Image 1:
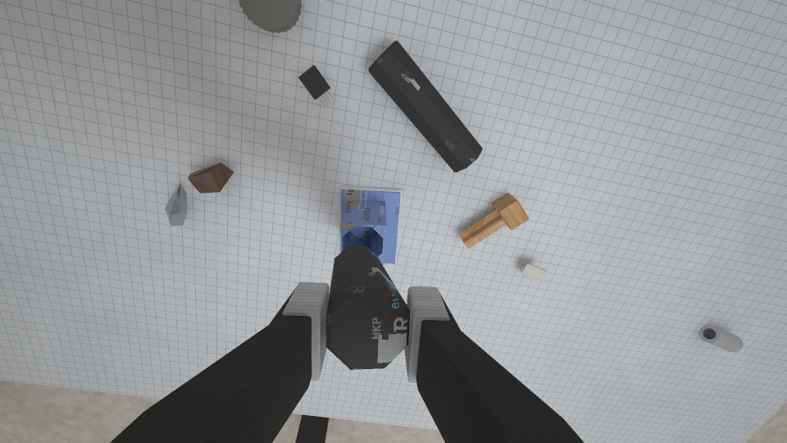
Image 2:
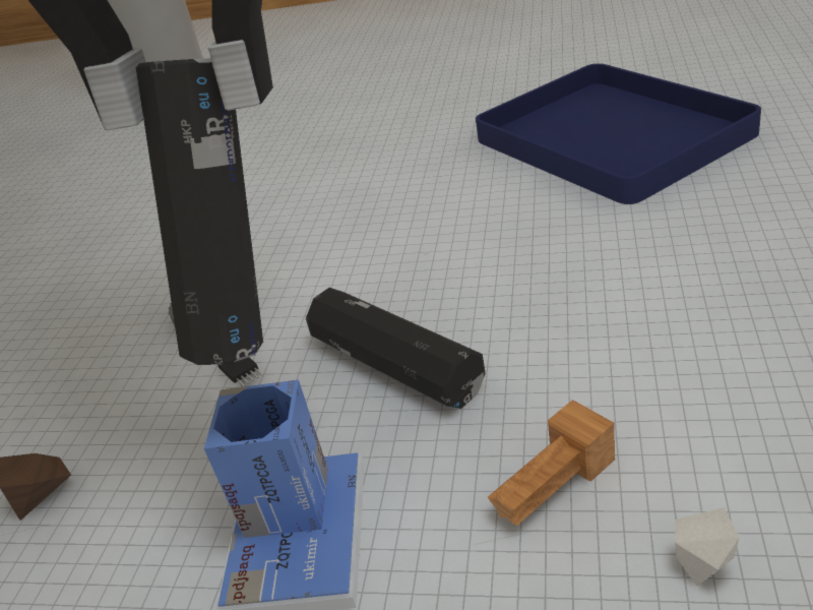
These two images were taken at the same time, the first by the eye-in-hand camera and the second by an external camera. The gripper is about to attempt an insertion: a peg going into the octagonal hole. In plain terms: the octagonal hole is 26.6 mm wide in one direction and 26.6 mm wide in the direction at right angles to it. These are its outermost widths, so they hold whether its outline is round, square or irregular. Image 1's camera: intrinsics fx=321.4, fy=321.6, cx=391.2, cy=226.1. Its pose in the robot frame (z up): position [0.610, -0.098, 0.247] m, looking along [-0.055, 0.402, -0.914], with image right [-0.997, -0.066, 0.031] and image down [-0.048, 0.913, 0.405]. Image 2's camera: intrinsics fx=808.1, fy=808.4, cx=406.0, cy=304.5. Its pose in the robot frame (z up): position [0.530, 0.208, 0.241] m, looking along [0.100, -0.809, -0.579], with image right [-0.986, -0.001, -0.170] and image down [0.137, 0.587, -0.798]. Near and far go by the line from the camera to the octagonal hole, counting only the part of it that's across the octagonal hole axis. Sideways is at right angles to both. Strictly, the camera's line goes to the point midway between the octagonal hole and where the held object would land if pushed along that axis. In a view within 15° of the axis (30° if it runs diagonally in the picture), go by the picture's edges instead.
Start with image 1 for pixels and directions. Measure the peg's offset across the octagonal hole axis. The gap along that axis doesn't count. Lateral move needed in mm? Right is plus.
2.1 mm
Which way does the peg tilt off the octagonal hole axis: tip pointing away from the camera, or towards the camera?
Away
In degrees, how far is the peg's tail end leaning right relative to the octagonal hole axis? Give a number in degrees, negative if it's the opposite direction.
4.1
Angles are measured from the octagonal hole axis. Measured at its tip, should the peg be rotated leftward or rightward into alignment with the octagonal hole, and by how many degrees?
Rightward, 4.1°
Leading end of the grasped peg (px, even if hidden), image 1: x=356, y=267
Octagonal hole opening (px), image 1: x=362, y=244
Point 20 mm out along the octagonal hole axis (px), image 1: x=361, y=259
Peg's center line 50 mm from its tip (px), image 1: x=361, y=291
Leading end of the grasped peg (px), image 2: x=222, y=352
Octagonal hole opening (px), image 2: x=252, y=412
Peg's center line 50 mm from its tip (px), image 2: x=202, y=201
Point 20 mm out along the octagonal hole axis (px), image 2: x=236, y=370
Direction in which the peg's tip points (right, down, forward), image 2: [0.06, 0.96, 0.28]
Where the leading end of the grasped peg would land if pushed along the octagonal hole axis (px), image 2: x=246, y=414
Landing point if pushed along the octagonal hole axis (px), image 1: x=359, y=244
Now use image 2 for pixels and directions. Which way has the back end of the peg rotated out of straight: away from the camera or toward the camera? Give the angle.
Away from the camera, 16.0°
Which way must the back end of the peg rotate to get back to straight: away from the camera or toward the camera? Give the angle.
Toward the camera, 16.0°
